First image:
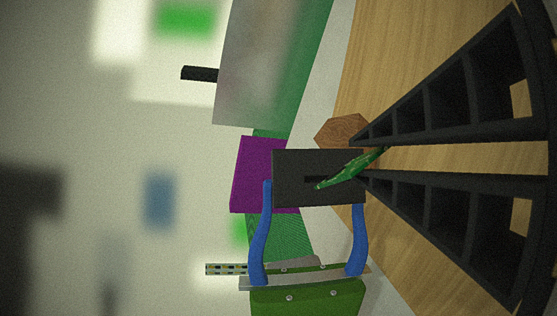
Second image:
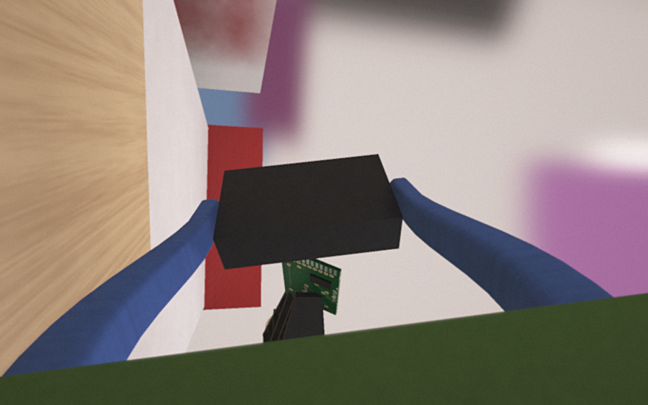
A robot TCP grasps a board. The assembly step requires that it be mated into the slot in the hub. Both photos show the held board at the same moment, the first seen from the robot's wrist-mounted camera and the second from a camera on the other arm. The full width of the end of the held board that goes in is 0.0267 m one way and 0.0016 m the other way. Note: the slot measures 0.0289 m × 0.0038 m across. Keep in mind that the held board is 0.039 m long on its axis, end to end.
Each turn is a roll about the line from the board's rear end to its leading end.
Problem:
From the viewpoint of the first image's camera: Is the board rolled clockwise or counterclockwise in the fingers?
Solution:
counterclockwise
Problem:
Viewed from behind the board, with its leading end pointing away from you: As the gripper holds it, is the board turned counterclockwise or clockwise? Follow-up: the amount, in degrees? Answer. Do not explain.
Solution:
counterclockwise, 31 degrees
